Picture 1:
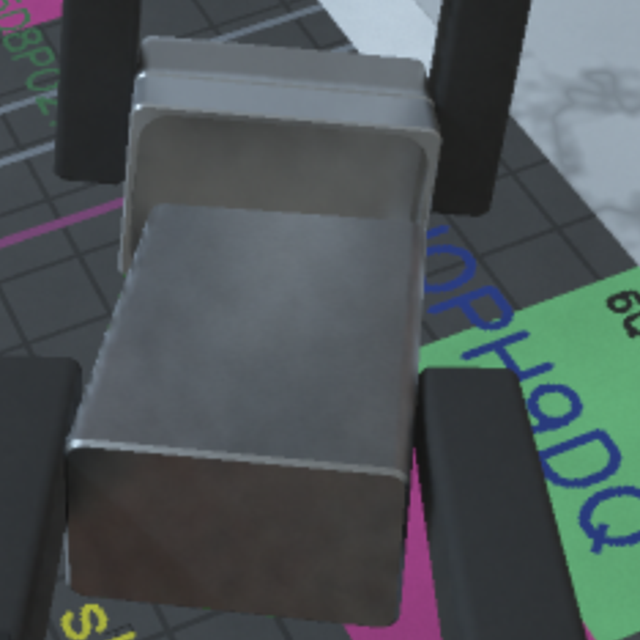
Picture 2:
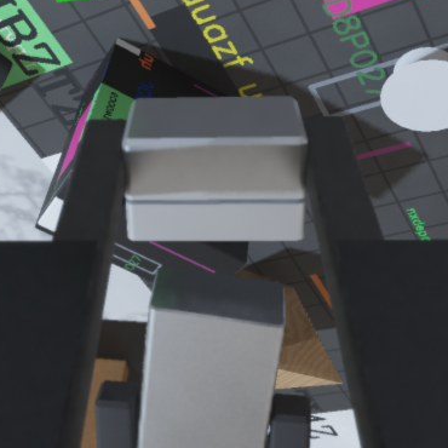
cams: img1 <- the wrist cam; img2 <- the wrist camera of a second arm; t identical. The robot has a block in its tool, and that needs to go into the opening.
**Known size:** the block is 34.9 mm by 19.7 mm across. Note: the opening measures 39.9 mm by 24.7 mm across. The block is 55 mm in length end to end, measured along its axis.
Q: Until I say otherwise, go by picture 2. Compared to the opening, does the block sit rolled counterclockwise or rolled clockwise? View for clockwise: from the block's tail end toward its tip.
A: Counterclockwise
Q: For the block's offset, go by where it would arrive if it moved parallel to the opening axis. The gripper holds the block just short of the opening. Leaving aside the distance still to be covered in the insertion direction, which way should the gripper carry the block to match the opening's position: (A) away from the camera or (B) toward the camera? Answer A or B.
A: A
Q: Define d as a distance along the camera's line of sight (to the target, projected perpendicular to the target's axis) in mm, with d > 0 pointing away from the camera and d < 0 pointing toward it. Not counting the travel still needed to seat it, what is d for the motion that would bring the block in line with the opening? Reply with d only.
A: 1.3
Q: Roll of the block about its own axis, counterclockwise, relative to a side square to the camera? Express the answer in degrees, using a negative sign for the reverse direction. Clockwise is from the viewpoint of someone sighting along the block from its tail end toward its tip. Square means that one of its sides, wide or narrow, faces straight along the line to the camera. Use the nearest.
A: -1
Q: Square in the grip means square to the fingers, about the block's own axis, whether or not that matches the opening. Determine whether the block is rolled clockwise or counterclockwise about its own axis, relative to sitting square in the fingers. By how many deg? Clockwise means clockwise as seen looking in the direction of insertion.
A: 1° clockwise
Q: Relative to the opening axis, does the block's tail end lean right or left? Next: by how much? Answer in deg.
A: 7° left
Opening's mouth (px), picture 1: (276, 206)
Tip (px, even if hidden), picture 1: (284, 280)
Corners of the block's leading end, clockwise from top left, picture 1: (153, 204), (424, 224), (413, 355), (152, 333)
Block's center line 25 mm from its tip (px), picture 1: (263, 382)
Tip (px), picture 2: (218, 294)
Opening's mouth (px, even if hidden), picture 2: (215, 212)
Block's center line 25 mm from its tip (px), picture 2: (209, 370)
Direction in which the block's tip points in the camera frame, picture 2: [0.07, -0.93, -0.37]
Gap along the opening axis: 23.6 mm
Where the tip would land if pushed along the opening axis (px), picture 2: (217, 215)
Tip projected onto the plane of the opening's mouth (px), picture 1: (281, 198)
